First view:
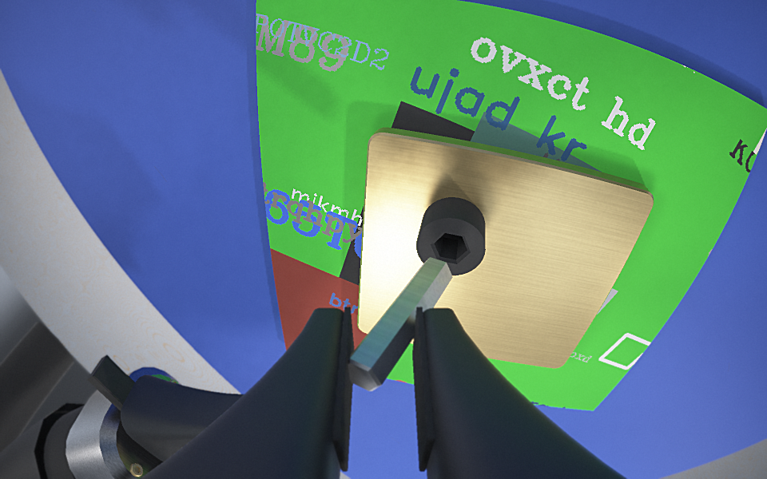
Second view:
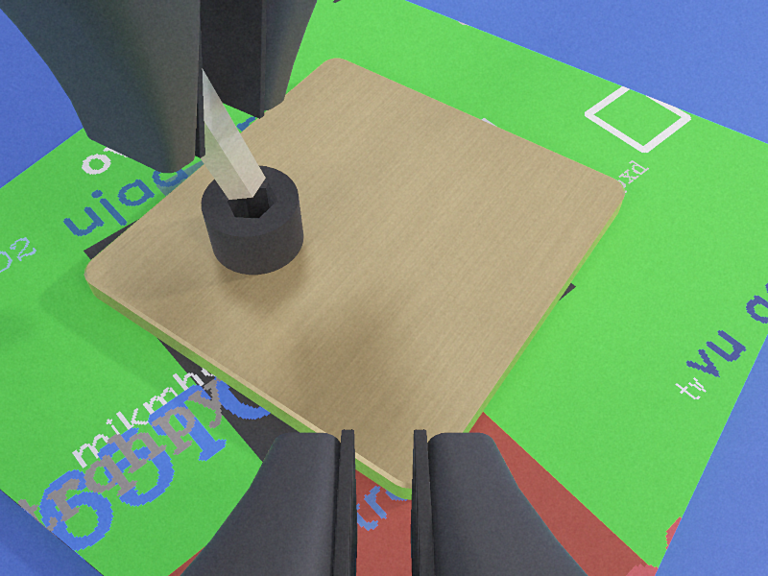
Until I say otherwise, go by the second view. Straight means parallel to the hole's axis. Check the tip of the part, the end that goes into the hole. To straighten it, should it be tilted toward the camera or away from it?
Toward the camera
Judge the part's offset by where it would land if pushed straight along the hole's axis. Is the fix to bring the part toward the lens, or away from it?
Away from the lens, 3 mm.
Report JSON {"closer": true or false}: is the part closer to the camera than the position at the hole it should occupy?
{"closer": true}
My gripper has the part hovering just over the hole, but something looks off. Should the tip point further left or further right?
Further left.
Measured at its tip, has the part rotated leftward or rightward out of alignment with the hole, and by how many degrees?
Rightward, 12°
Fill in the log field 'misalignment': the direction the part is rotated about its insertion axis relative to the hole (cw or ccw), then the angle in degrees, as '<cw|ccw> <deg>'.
ccw 5
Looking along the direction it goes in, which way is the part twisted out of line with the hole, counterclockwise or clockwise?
It's twisted 5° counterclockwise out of line.
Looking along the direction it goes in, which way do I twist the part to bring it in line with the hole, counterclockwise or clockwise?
Twist it 5° clockwise.
